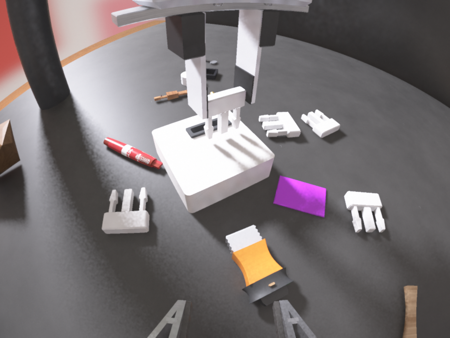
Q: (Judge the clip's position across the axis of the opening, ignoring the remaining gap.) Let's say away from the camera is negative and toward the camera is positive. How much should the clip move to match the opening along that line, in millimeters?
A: -12.6 mm
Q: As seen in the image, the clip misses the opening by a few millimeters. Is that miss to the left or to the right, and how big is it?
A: To the right, 11.9 mm
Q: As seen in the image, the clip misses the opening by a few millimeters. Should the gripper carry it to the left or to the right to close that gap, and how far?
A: To the left, 11.9 mm
